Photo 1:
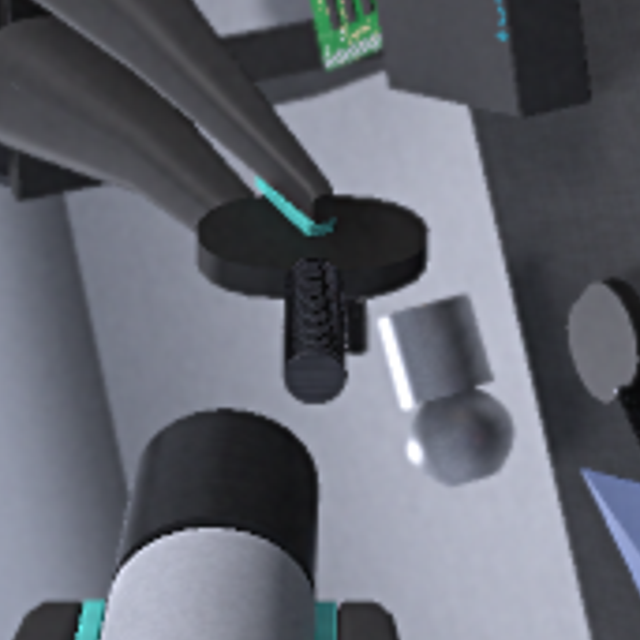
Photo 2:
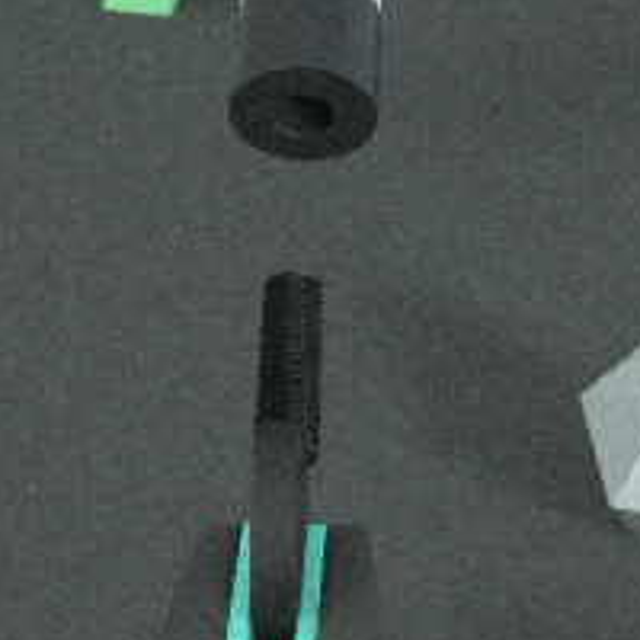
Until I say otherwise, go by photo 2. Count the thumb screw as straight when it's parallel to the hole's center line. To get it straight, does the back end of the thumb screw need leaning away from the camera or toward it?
Away from the camera

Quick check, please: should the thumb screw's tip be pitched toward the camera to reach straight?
Yes

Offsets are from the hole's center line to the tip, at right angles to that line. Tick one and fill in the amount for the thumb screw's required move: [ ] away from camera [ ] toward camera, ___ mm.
Toward camera, 9 mm
